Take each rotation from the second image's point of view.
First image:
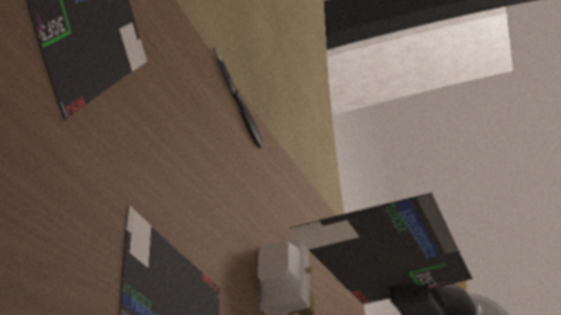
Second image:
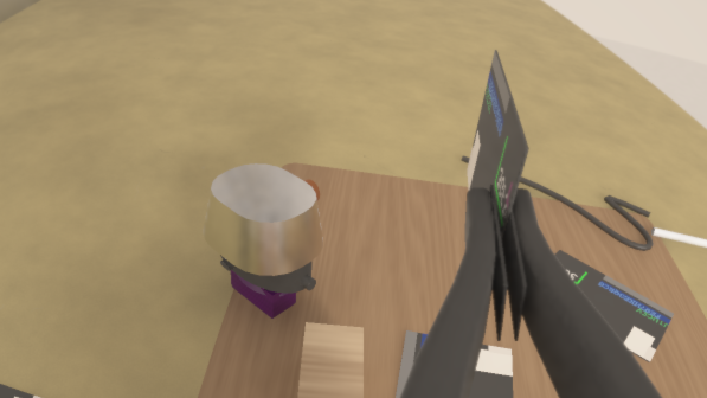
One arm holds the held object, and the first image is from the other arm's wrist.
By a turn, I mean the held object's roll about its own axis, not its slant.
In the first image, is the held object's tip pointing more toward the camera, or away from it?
Toward
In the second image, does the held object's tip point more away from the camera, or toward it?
Away
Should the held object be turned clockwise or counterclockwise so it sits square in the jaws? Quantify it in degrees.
Counterclockwise, 9.1°
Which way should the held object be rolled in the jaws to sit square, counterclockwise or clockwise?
Counterclockwise
